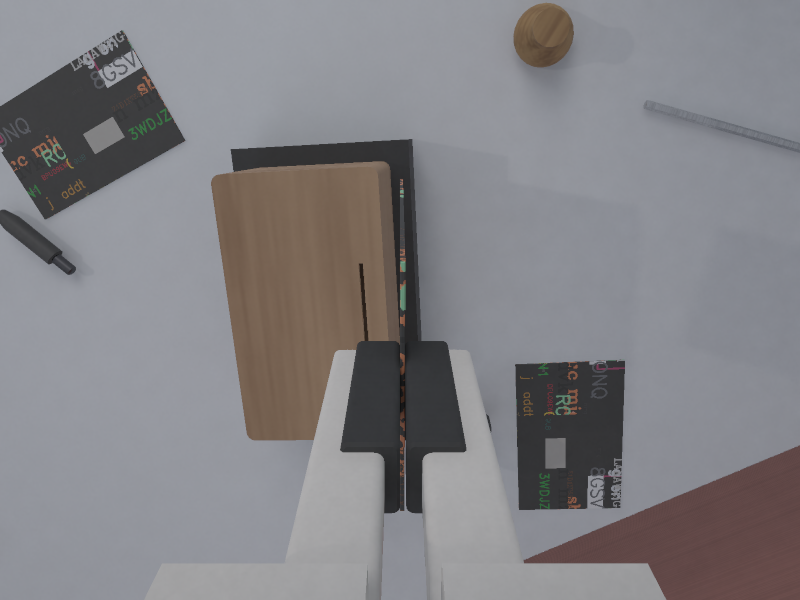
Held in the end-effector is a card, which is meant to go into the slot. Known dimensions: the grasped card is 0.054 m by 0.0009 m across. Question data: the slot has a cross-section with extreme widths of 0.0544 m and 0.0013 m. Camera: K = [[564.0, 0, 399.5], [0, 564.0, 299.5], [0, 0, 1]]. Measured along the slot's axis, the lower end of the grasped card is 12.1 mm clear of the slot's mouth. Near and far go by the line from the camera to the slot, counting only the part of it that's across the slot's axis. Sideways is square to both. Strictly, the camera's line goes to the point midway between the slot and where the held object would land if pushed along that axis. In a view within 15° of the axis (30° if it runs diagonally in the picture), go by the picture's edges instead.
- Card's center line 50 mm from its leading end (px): (401, 322)
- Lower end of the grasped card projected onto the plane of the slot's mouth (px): (403, 254)
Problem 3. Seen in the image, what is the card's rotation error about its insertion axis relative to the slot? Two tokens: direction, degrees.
clockwise 3
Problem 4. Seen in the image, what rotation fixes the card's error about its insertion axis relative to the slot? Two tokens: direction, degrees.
anticlockwise 3
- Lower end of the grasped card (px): (401, 261)
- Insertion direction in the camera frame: [0.08, -0.28, 0.96]
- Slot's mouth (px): (366, 335)
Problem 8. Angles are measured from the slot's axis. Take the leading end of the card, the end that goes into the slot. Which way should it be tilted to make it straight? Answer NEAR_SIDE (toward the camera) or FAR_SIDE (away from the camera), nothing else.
FAR_SIDE
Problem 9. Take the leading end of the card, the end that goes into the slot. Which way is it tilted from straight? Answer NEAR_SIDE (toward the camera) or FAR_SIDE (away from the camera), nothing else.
NEAR_SIDE
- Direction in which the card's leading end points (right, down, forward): [0.00, -0.36, 0.93]
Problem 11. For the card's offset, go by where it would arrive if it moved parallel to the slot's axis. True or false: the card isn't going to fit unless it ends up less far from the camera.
False
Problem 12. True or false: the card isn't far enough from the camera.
True
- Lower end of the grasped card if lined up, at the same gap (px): (361, 347)
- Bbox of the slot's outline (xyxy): [359, 266, 372, 400]
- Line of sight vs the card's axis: 17°
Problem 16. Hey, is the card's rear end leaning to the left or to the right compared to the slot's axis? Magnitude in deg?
Right, 6°
